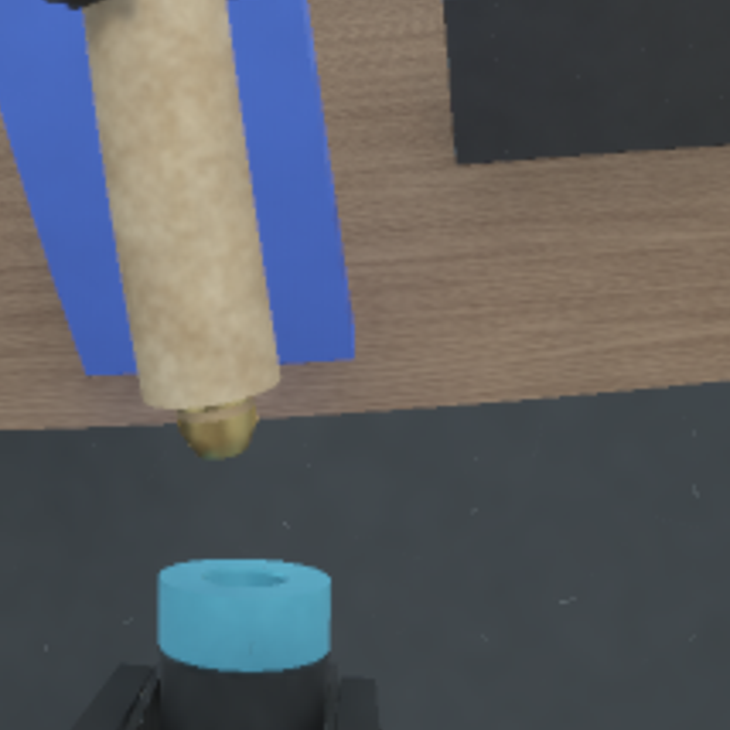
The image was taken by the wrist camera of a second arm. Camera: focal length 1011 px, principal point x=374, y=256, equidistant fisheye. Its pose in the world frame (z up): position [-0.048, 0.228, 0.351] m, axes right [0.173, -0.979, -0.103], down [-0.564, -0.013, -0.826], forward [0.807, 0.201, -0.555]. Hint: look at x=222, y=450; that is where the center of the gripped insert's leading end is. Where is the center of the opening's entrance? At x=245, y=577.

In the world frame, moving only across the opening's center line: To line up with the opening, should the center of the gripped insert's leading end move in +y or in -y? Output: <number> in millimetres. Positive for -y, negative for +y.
1.3
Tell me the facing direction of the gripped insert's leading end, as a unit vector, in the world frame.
[-0.42, -0.12, -0.90]
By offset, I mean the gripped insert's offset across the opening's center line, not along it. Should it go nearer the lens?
No
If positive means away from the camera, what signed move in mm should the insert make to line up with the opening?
+3.7 mm
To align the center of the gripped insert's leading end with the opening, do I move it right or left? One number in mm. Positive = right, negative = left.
2.7
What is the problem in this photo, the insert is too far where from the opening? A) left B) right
A
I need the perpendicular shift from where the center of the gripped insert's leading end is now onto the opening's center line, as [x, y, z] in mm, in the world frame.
[3.3, -1.3, -2.8]
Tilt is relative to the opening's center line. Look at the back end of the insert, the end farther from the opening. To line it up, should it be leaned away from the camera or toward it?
Away
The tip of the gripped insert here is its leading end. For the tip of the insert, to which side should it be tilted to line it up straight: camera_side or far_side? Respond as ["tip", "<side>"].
["tip", "camera_side"]
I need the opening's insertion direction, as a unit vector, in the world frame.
[-0.64, 0.00, -0.77]
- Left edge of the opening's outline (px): x=205, y=575
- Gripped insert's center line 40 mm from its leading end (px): x=162, y=69
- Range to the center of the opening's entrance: 11.4 cm
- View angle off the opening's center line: 76.7°
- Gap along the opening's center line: 14.6 mm
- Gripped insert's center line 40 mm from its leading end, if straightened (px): x=238, y=78
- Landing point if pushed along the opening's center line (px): x=220, y=584
